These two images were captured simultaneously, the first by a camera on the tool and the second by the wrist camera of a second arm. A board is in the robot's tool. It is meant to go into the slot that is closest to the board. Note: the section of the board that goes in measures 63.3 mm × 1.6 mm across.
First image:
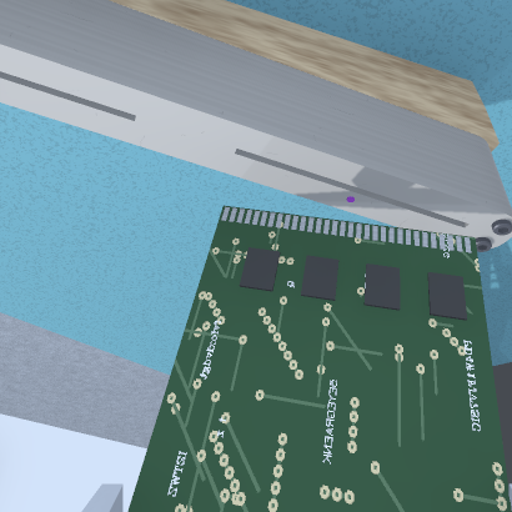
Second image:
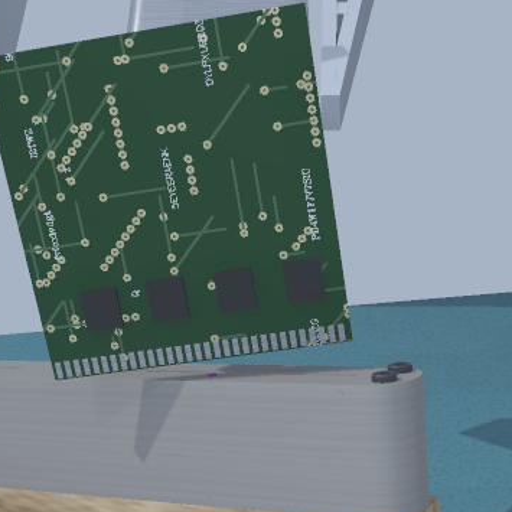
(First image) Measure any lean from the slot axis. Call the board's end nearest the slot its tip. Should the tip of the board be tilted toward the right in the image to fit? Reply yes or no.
no

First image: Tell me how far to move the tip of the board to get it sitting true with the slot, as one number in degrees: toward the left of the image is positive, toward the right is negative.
5°

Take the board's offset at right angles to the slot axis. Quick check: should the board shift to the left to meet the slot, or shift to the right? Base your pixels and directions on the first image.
It should shift to the right.

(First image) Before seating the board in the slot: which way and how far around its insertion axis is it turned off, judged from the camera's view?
counterclockwise 22°

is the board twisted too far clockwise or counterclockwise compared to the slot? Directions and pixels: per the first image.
counterclockwise

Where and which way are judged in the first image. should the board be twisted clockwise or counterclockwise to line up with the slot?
clockwise

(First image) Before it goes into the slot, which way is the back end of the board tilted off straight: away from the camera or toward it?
The back end is tilted 9° away from the camera.

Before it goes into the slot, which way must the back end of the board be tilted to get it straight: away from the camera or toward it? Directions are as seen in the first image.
The back end must be tilted 9° toward the camera.

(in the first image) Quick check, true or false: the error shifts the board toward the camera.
False
